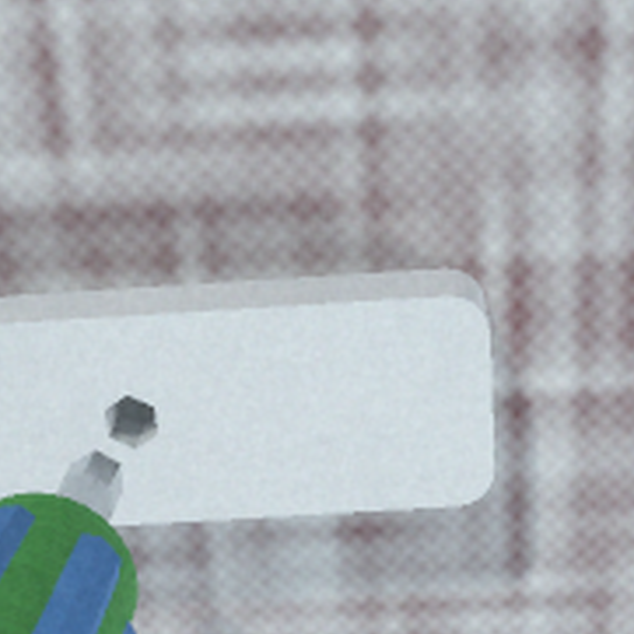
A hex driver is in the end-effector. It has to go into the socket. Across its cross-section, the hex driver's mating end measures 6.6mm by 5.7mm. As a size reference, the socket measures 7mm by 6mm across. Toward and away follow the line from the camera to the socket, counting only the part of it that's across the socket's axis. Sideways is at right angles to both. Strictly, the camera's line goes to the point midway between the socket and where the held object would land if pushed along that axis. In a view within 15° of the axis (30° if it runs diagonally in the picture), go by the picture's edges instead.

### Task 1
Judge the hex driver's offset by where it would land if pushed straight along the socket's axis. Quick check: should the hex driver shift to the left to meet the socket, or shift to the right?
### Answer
It should shift to the right.
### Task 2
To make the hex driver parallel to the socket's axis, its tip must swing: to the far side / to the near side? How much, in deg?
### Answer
6° to the near side
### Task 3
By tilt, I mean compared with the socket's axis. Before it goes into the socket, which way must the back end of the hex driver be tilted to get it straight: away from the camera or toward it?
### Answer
The back end must be tilted 6° away from the camera.
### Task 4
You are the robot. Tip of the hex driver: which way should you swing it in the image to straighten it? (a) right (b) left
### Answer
b
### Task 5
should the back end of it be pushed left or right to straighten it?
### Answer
right
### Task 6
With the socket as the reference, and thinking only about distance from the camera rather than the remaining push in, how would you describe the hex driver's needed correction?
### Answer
Closer to the camera
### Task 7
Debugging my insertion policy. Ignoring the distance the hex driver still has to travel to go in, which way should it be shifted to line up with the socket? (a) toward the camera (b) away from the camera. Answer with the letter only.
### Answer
a
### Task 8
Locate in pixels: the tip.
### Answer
(97, 476)
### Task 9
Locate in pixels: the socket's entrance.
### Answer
(131, 422)
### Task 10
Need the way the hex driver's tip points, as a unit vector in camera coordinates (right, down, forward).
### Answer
[-0.01, -0.44, 0.90]
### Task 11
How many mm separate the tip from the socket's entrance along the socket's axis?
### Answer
9.7 mm
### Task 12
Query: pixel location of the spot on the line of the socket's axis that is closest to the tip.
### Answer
(120, 453)
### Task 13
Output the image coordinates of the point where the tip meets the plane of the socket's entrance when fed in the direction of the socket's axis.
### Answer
(109, 444)
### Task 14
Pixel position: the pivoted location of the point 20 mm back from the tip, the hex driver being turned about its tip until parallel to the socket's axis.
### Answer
(70, 550)
